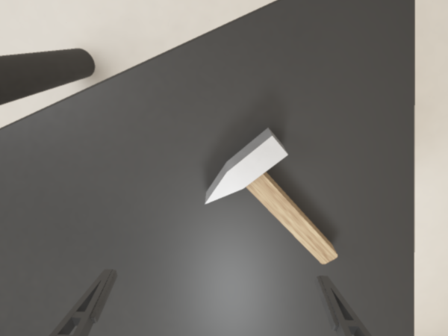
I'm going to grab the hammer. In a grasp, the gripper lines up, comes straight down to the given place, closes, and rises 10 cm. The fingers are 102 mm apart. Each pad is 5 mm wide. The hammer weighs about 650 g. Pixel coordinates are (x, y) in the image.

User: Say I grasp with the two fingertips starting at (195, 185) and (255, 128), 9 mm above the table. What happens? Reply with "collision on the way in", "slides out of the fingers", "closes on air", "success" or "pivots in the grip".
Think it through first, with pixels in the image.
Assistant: Way in: clear.
Between the pads: nothing. They close 6 mm to the side of it.
Answer: closes on air
